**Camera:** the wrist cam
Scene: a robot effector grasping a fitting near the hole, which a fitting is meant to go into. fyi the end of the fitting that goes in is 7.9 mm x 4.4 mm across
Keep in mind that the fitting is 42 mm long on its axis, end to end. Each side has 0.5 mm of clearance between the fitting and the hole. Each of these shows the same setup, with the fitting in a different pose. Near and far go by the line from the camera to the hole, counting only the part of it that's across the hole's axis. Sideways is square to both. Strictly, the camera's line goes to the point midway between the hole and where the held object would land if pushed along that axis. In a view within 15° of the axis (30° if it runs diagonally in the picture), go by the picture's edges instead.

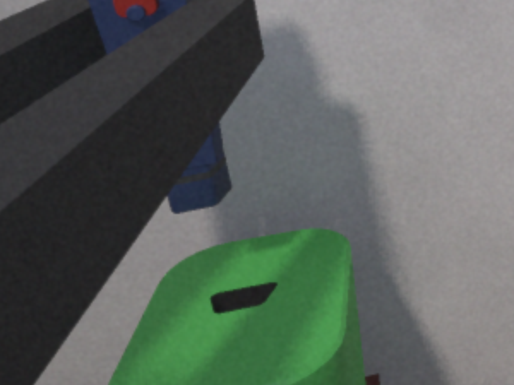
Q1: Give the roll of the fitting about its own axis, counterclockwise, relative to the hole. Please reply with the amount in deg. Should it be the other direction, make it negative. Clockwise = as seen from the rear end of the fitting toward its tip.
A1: 1
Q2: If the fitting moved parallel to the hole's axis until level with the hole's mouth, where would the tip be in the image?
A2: x=214, y=302

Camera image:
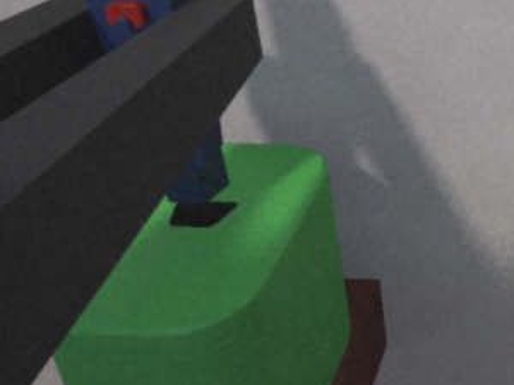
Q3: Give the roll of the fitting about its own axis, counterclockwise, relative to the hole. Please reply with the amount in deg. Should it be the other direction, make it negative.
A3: 0
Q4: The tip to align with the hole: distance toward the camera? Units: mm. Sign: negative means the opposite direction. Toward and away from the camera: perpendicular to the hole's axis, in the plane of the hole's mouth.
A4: 0.0
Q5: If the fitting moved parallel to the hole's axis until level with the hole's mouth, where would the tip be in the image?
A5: x=200, y=213

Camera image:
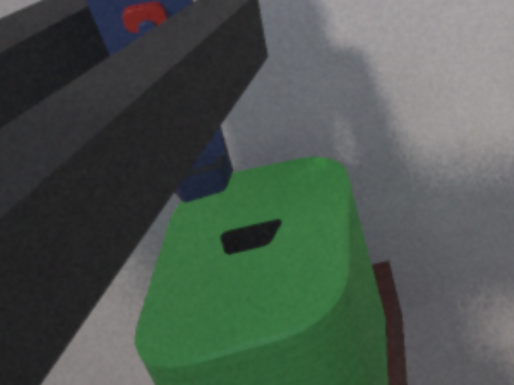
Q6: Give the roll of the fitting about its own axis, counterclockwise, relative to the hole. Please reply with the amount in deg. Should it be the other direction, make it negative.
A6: 12
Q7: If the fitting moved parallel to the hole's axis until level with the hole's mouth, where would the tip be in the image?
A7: x=226, y=245

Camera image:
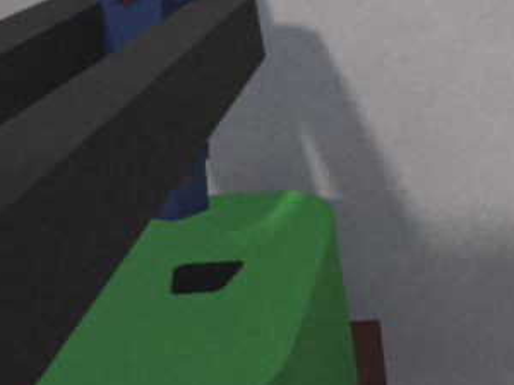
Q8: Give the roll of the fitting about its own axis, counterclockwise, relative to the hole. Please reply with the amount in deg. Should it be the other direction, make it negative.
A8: -22
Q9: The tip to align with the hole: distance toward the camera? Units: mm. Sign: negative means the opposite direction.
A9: 3.4
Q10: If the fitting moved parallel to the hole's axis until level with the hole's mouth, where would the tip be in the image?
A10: x=186, y=265

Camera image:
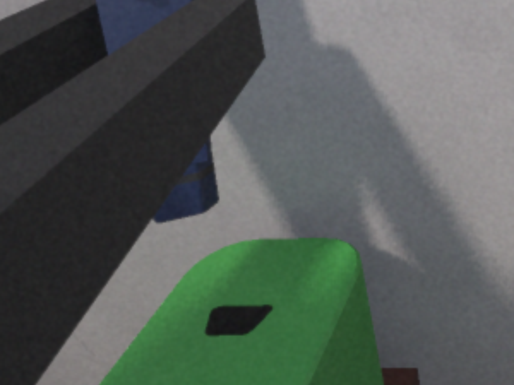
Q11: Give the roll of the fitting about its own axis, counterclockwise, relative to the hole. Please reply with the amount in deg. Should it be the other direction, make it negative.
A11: 26
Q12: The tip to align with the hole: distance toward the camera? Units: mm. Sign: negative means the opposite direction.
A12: -0.6
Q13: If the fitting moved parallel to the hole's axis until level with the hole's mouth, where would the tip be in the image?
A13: x=217, y=331

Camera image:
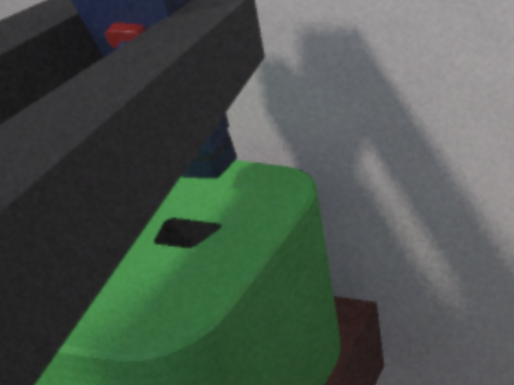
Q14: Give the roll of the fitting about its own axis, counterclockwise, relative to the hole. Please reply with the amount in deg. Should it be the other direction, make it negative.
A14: 9
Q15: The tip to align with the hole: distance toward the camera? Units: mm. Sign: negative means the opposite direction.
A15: 4.4
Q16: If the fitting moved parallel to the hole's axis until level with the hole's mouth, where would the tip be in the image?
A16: x=214, y=204

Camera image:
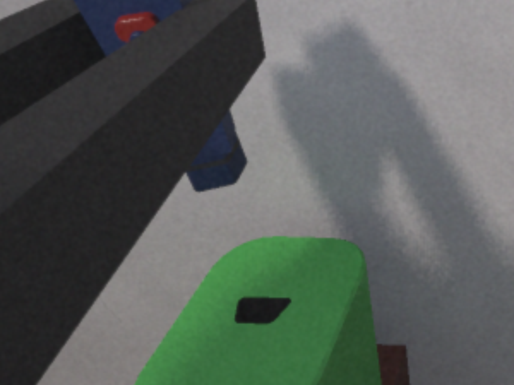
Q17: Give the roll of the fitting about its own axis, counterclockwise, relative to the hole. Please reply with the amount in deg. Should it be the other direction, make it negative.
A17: 19
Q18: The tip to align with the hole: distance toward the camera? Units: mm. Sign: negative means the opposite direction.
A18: -1.4
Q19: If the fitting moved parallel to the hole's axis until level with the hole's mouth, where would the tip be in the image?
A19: x=250, y=320

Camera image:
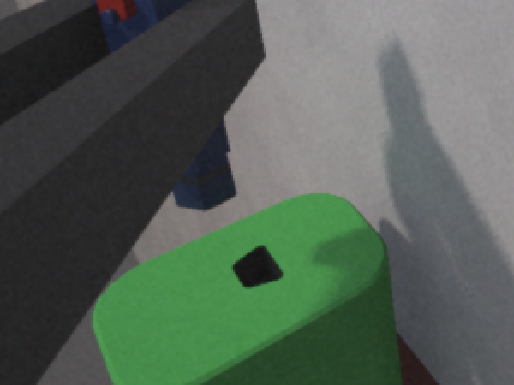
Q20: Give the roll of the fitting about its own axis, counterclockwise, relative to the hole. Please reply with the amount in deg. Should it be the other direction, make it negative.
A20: 29
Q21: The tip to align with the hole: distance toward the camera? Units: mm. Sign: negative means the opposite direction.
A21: -0.9
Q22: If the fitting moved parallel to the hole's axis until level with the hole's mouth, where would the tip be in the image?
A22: x=224, y=284
